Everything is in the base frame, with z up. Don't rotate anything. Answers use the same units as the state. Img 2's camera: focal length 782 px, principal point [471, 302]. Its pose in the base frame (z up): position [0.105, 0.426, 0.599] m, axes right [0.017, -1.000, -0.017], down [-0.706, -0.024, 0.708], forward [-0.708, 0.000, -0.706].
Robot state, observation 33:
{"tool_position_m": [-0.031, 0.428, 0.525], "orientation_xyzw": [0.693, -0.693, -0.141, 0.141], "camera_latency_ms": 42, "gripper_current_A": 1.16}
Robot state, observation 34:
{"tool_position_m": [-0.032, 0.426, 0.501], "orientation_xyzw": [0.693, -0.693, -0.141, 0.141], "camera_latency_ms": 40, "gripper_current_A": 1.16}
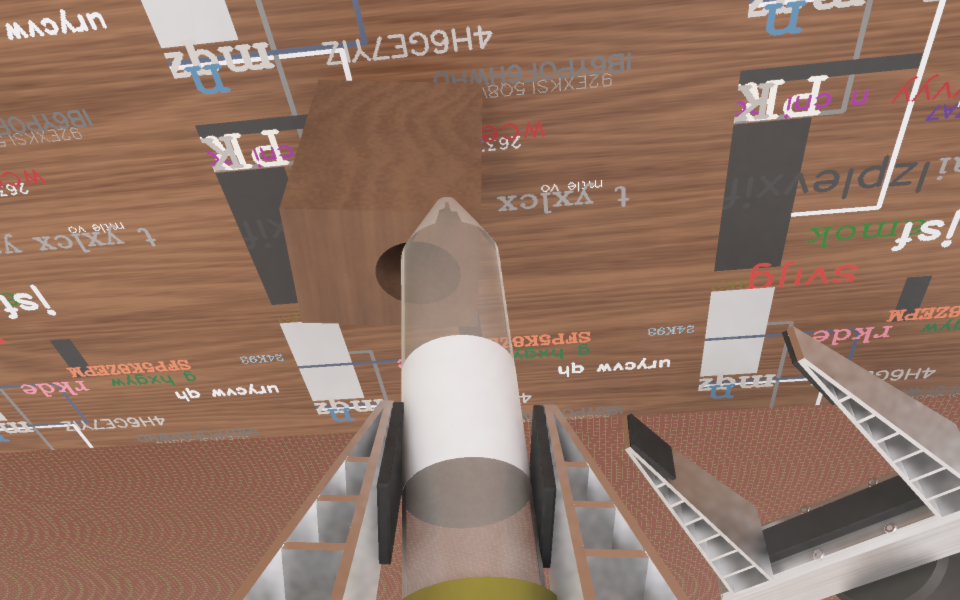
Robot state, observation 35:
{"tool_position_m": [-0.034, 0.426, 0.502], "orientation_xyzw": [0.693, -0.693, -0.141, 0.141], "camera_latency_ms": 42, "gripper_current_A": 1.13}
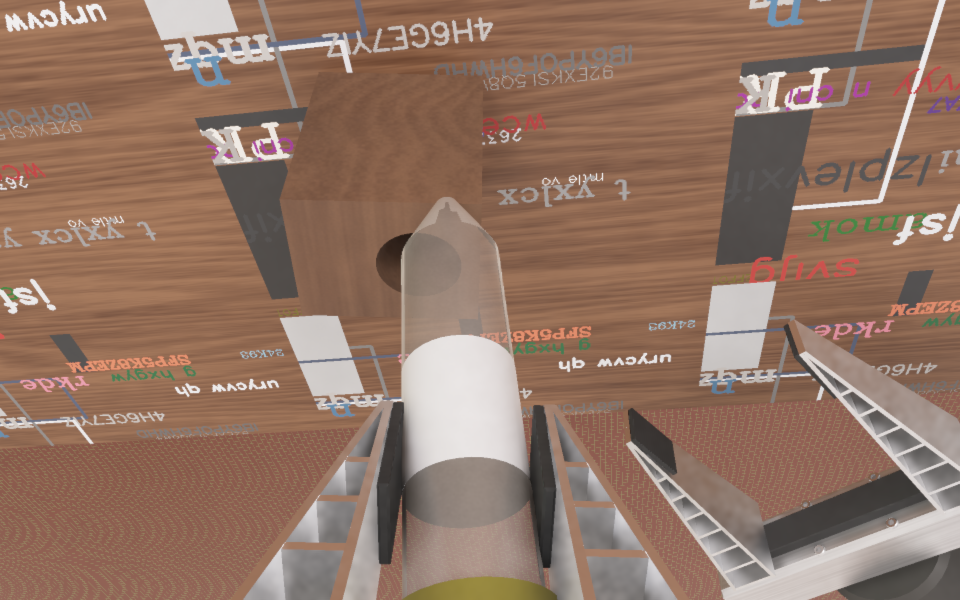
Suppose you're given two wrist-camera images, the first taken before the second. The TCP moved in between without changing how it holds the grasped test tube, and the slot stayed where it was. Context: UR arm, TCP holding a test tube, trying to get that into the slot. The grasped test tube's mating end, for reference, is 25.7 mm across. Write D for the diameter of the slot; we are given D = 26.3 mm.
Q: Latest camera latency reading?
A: 42 ms

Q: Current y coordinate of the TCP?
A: 0.426 m

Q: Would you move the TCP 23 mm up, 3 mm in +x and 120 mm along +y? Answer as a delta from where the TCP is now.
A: [0.003, 0.120, 0.023]
